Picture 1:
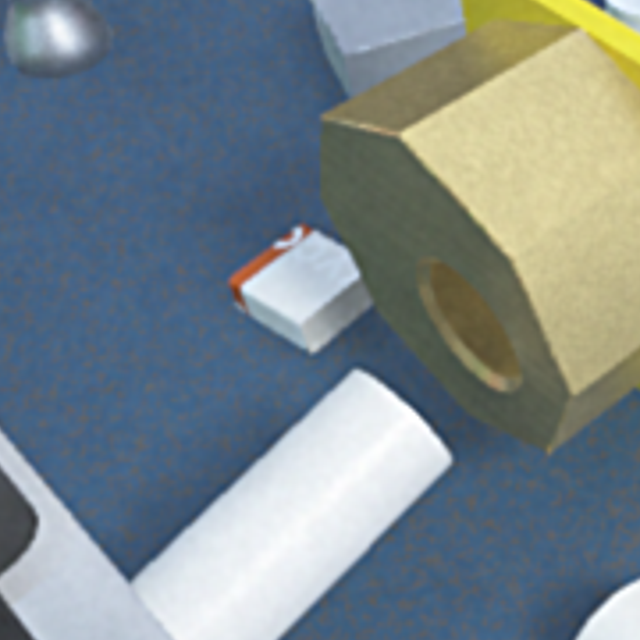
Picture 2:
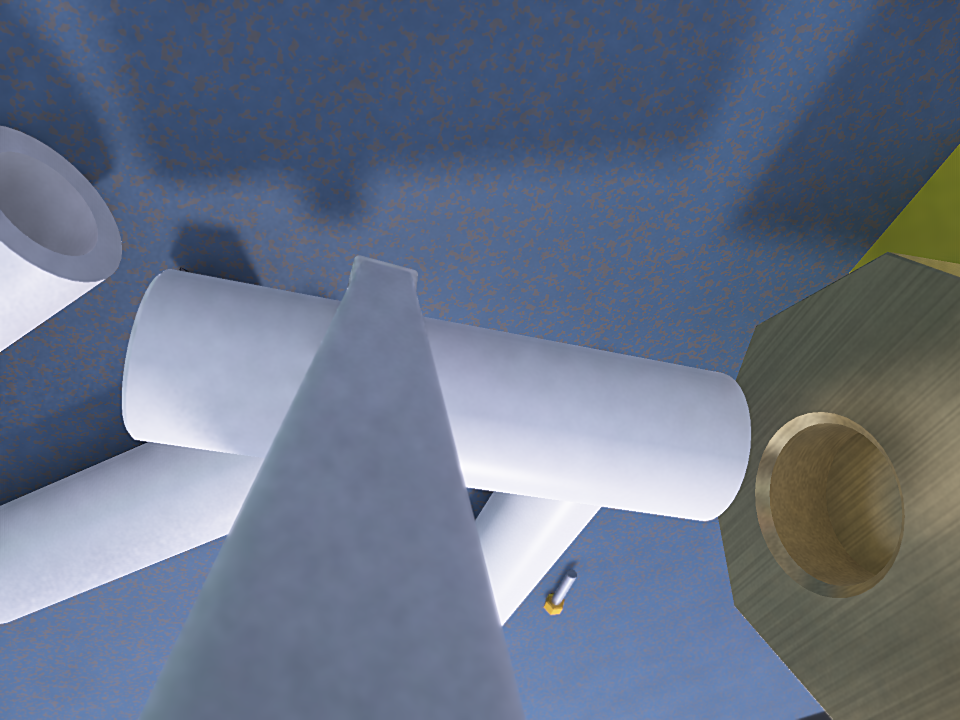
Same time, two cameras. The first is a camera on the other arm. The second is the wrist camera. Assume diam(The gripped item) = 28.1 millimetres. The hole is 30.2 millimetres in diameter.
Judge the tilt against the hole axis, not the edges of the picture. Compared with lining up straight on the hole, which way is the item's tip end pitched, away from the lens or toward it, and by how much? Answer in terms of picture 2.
Toward the lens, 9.1°
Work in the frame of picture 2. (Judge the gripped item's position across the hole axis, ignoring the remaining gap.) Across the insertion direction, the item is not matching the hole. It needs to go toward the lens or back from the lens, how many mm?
Toward the lens, 7.3 mm.
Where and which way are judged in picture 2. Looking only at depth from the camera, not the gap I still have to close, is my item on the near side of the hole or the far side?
It's on the far side.
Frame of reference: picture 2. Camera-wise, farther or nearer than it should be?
Farther
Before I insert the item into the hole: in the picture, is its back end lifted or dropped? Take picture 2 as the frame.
Lifted
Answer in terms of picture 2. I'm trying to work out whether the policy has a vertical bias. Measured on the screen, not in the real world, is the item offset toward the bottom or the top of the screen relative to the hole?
Top
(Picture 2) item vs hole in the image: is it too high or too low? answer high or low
high
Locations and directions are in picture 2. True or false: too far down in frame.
False
